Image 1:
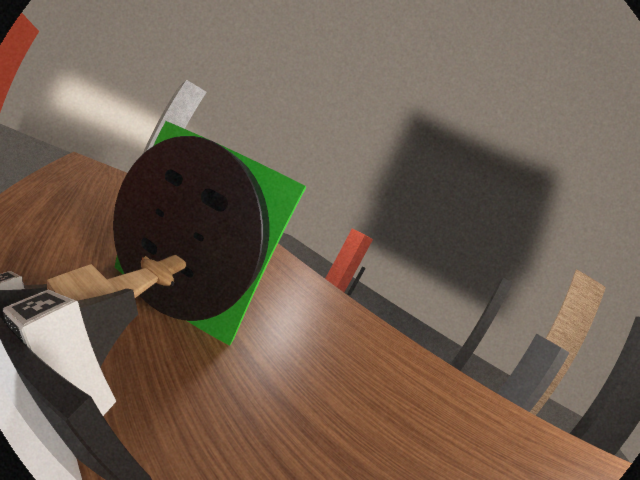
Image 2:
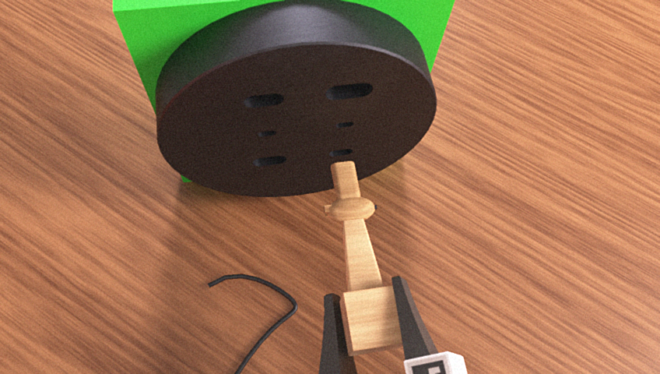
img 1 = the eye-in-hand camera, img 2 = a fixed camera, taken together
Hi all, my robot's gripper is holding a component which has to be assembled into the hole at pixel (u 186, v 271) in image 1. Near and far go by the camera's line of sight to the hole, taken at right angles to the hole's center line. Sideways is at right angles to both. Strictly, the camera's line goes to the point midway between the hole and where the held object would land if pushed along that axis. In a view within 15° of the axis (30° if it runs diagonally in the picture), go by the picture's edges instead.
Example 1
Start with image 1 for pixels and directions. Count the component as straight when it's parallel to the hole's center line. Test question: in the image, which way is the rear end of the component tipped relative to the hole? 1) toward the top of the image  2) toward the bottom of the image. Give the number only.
2

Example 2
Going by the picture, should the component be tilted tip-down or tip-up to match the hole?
tip-down

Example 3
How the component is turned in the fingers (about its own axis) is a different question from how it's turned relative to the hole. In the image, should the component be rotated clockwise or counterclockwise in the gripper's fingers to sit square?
counterclockwise

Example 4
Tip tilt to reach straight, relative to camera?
2° away from the camera.

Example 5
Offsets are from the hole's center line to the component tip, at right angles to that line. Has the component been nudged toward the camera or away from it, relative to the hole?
Toward it

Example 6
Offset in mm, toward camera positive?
5.1 mm

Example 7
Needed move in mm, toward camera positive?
-5.1 mm

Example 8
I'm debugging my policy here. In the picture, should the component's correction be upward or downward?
Downward

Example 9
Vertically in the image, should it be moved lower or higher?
Lower
